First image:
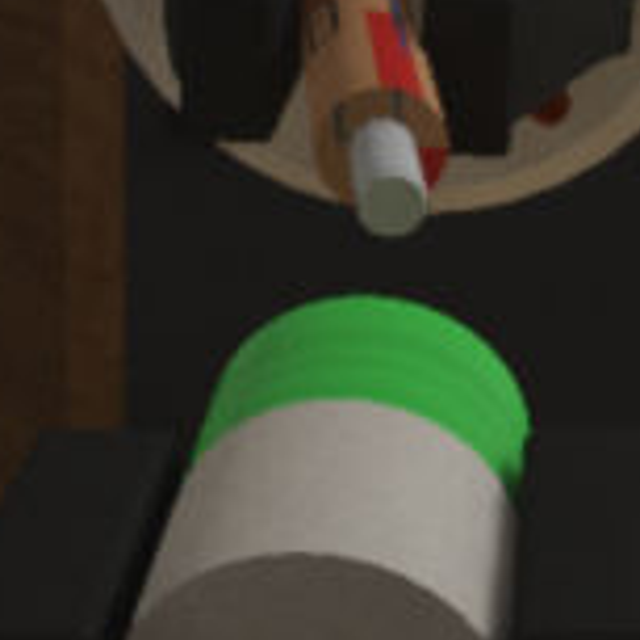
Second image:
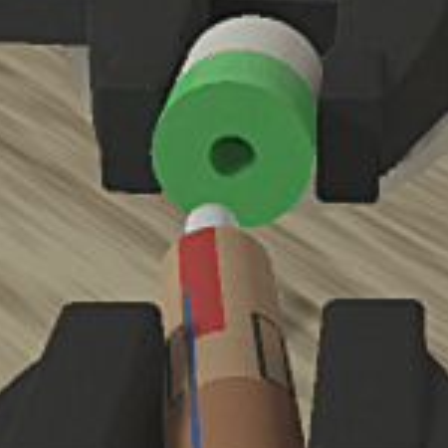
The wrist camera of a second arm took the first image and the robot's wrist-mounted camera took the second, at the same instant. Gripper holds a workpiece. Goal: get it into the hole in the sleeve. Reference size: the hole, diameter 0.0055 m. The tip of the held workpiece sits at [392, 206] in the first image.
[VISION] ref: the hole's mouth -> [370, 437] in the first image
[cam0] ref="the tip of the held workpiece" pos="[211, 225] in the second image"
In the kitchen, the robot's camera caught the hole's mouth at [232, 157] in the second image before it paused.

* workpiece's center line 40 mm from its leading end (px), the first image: [356, 19]
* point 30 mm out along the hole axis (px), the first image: [416, 215]
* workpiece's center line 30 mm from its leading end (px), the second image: [229, 403]
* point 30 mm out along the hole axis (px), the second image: [192, 284]
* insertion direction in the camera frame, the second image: [0.03, -0.40, 0.92]
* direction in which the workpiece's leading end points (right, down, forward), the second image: [-0.15, -0.40, 0.90]
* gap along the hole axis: 24.4 mm
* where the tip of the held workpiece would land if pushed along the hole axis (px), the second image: [240, 129]
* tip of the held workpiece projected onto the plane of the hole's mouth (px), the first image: [349, 386]
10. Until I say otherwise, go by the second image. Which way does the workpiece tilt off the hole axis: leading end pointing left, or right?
left
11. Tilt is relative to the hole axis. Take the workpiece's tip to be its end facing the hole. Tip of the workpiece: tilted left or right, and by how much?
Left by 10.2°
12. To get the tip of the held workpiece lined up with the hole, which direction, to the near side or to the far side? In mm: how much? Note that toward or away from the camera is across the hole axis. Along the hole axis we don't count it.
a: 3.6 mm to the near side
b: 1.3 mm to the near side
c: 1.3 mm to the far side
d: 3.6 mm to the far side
d
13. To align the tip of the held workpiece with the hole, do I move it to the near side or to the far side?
far side
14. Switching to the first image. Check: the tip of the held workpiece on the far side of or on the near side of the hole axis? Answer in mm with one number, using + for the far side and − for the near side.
-3.1
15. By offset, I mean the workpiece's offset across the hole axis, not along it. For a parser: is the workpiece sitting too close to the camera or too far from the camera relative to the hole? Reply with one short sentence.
It is too close to the camera.
